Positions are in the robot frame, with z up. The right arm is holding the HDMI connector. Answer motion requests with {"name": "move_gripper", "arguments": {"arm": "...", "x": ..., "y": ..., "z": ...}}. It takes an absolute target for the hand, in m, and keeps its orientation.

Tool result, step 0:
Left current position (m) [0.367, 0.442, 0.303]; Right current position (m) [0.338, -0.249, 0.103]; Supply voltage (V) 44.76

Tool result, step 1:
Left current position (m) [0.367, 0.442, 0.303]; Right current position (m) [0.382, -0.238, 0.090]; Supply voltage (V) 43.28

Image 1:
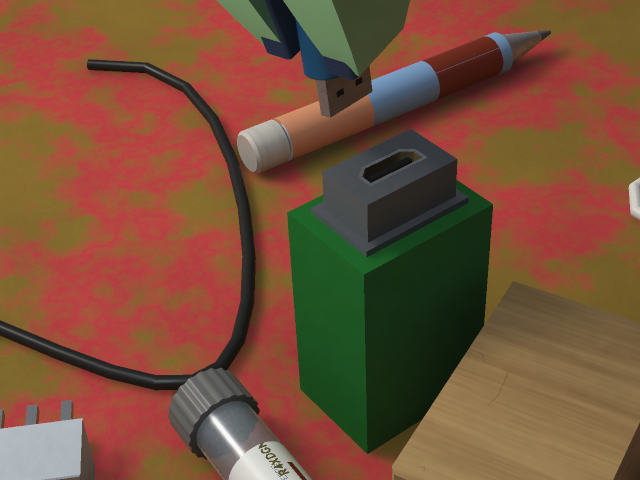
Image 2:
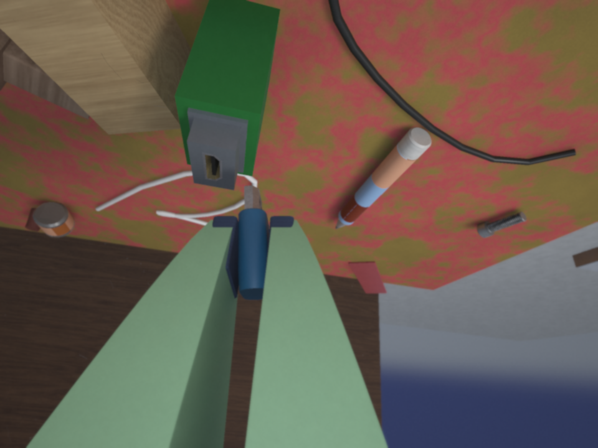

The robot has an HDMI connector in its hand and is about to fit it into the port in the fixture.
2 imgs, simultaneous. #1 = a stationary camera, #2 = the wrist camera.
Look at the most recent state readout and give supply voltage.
43.28 V
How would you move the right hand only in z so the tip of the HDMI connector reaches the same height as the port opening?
{"name": "move_gripper", "arguments": {"arm": "right", "x": 0.382, "y": -0.238, "z": 0.082}}
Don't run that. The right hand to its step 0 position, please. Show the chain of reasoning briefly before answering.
Now at [0.382, -0.238, 0.090]
Move by [-0.044, -0.011, 0.013]
x: 0.382 - 0.044 = 0.338
y: -0.238 - 0.011 = -0.249
z: 0.090 + 0.013 = 0.103
Answer: {"name": "move_gripper", "arguments": {"arm": "right", "x": 0.338, "y": -0.249, "z": 0.103}}
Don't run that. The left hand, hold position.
{"name": "move_gripper", "arguments": {"arm": "left", "x": 0.367, "y": 0.442, "z": 0.303}}
